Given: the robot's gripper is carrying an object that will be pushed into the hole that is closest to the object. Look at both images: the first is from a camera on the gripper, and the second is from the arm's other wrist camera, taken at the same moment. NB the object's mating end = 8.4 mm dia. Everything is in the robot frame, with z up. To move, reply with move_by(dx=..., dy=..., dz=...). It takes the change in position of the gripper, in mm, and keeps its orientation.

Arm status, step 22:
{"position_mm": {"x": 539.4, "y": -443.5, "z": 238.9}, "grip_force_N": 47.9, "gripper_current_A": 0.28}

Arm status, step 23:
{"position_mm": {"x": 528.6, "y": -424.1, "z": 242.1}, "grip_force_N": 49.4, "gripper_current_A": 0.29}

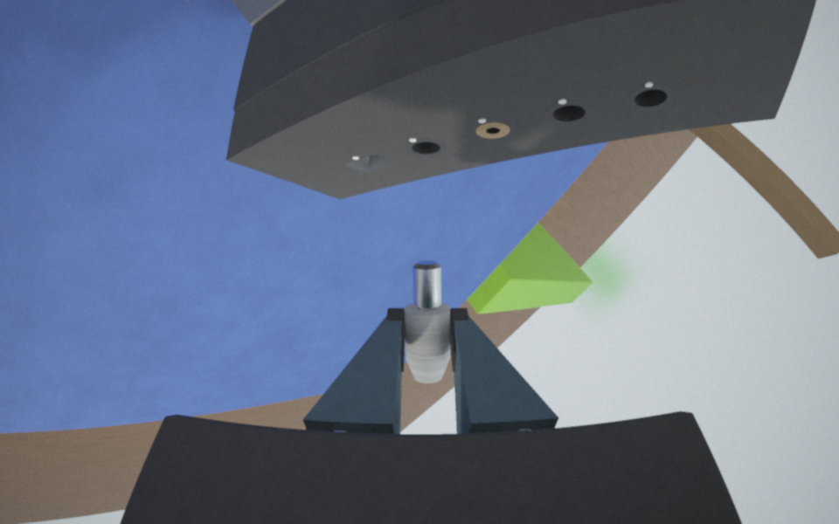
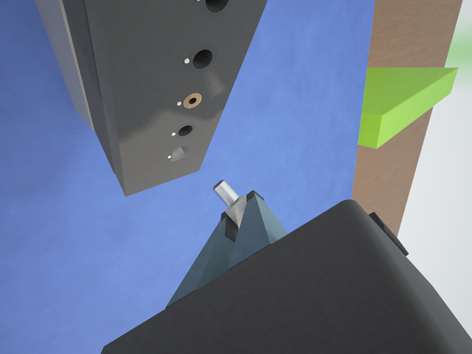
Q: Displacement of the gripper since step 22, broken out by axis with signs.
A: {"x": -10.8, "y": 19.4, "z": 3.2}
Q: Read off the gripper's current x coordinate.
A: 528.6 mm
